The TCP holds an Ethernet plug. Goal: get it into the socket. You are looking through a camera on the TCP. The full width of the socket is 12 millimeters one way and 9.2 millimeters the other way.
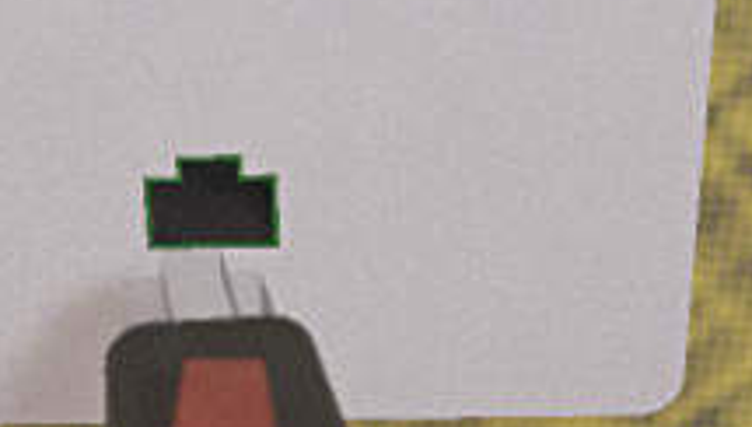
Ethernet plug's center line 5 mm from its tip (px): [196, 337]
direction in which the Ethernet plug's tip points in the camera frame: [-0.12, -0.29, 0.95]
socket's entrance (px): [211, 212]
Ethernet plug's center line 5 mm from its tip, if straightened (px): [187, 344]
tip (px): [190, 310]
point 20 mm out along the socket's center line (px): [203, 323]
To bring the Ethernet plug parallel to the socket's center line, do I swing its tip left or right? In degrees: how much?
7.9° right
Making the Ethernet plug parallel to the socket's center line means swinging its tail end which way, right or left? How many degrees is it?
7.9° left
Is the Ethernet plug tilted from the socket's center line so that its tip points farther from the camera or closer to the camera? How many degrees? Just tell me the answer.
7.5° farther
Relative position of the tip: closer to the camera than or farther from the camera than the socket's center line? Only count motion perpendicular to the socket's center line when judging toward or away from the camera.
closer
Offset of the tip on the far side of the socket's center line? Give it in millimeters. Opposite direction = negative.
-6
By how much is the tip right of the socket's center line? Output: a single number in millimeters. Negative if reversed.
-1
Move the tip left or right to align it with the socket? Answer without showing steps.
right
